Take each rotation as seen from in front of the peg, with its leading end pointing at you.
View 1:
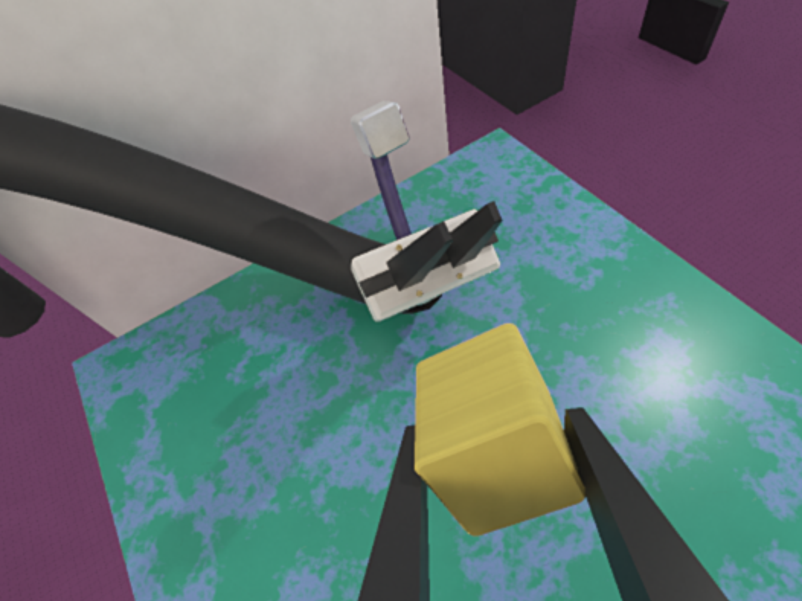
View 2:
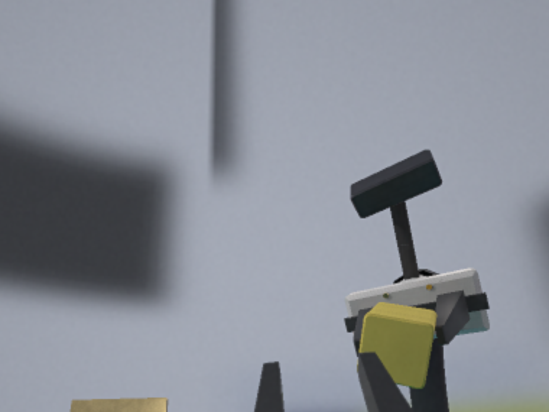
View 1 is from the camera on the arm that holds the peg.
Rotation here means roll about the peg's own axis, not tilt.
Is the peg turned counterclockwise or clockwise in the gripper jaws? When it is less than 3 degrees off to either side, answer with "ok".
Clockwise

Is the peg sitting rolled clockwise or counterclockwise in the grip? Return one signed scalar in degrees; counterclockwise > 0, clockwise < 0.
-21
